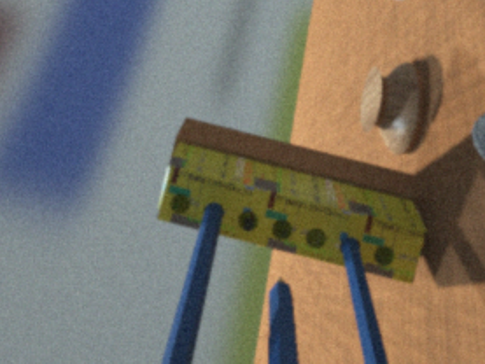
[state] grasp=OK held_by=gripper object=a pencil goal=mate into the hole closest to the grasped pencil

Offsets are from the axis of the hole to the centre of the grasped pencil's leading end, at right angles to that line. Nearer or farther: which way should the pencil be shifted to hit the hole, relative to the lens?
Farther
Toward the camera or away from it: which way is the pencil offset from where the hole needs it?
Toward
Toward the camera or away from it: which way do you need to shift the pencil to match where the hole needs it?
Away
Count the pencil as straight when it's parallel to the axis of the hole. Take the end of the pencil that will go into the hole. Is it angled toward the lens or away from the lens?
Away from the lens
